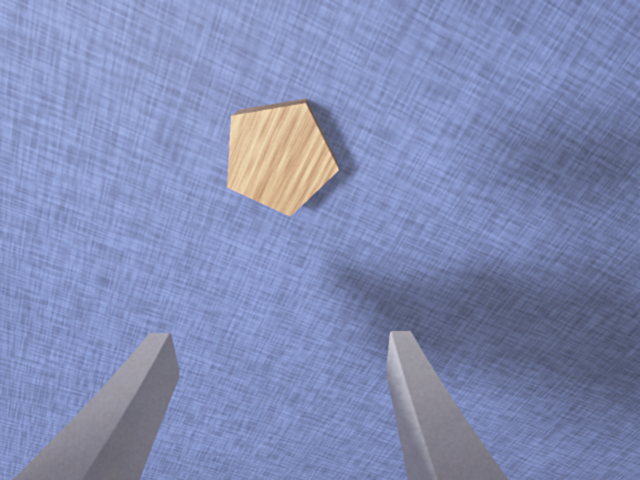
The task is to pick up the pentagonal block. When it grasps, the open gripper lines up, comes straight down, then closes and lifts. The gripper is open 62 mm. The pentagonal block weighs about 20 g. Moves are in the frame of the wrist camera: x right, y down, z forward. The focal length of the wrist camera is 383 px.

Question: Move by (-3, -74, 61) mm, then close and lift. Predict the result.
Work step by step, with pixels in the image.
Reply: Open fingertips: (220, 148) and (358, 148)
Their height above the table: 10 mm
Way in: clear.
The fingers overlap it by 10 mm from their tips.
Width at the pads: 48 mm
Once gripped, the pads press on it about 5° from head-on.
Weight: about 20 g
Center of mass: (280, 155), 3 mm horizontally from the middle of where it's gripped
The pads can hold that.
Answer: It's held firmly, and lifts cleanly.

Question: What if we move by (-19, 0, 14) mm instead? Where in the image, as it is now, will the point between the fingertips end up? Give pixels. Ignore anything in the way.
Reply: (227, 340)

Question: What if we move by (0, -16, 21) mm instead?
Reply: (288, 288)

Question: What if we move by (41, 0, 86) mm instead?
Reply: (377, 303)
